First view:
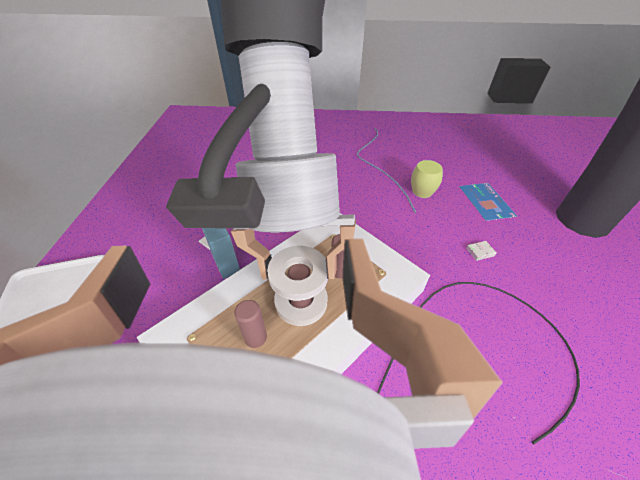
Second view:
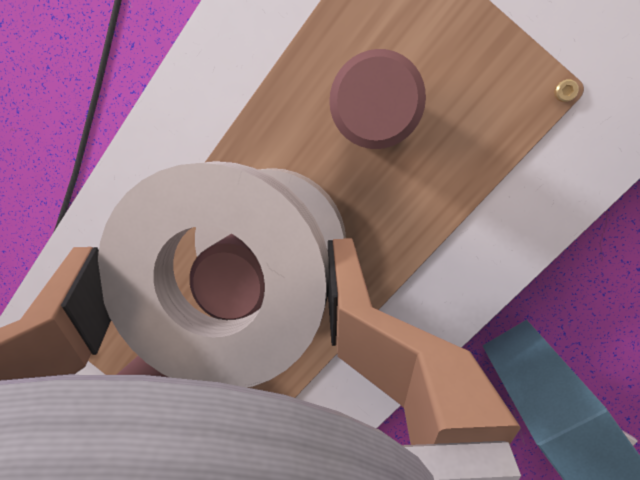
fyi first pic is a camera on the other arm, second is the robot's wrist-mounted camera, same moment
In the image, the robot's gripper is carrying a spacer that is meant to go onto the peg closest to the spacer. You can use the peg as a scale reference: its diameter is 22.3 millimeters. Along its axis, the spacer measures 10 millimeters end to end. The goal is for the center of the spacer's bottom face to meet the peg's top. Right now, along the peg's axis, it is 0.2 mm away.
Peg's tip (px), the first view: (299, 271)
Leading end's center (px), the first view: (298, 275)
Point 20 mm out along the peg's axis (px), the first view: (298, 258)
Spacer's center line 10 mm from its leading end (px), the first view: (298, 268)
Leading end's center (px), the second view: (223, 270)
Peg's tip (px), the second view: (226, 286)
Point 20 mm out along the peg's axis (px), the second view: (194, 315)
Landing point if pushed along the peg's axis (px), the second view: (223, 270)
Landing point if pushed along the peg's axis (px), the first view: (298, 275)

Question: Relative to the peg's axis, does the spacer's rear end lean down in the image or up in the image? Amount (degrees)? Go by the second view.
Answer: 0°

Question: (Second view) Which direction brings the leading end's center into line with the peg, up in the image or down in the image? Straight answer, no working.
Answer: Down

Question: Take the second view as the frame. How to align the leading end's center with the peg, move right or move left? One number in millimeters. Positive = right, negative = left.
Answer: 0.5

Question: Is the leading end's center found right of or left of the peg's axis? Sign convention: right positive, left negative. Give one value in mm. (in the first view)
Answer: -0.5
